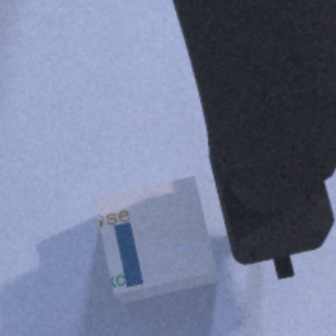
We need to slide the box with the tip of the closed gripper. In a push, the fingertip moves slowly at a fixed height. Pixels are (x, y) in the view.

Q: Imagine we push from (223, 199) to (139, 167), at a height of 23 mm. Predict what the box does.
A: It slides, and turns counterclockwise by about 40° (seen from above).
